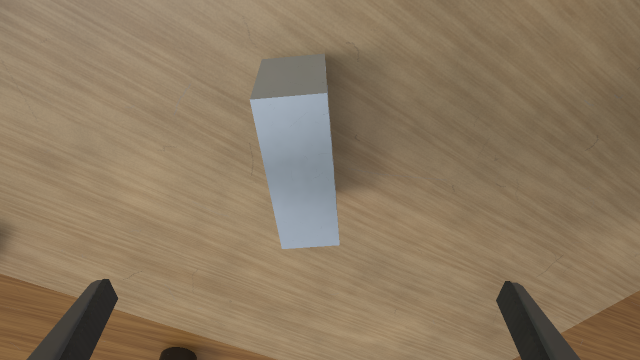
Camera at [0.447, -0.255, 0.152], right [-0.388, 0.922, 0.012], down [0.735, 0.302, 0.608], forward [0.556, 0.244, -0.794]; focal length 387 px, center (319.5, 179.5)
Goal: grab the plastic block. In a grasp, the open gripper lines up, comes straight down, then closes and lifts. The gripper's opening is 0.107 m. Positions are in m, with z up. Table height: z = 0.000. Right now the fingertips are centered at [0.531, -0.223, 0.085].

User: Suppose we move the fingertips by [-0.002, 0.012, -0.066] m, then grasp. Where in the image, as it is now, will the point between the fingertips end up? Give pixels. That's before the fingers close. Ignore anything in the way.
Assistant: [339, 161]

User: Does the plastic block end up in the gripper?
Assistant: Yes.
